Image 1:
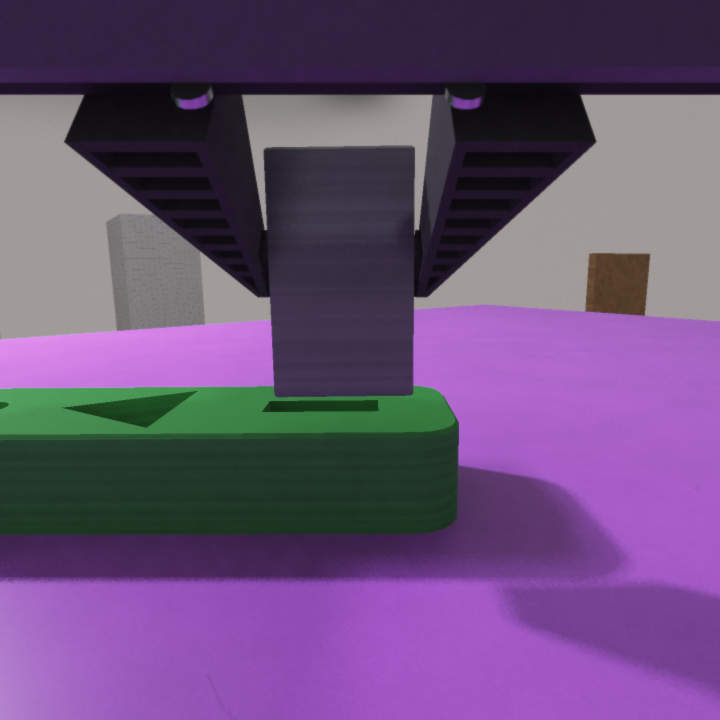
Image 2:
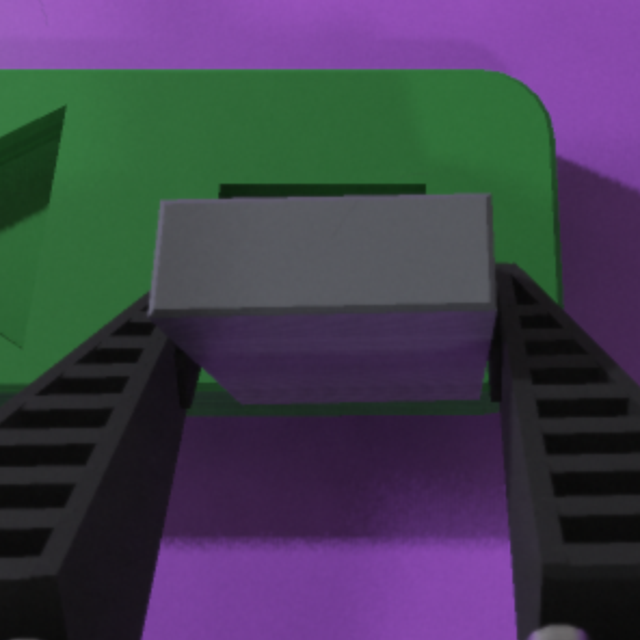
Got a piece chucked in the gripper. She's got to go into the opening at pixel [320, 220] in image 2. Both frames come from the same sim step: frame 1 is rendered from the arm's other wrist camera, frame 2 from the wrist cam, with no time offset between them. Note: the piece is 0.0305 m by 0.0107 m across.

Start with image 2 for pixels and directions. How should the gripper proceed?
Move the piece 0.0075 m to the left and 0.0216 m toward the top of the picture. Then slide it straight in.
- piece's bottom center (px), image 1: [344, 391]
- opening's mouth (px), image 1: [322, 405]
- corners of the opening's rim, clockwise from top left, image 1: [269, 400], [378, 400], [378, 411], [261, 412]
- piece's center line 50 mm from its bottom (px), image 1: [340, 162]
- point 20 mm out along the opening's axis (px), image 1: [320, 333]
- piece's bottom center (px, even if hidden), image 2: [362, 359]
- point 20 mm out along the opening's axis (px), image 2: [306, 175]
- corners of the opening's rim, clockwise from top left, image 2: [219, 183], [426, 183], [425, 257], [212, 258]
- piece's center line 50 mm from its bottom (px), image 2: [326, 258]
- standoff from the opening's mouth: 0.0095 m
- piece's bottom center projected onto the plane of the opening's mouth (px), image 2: [366, 372]
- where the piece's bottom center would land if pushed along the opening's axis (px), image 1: [345, 430]
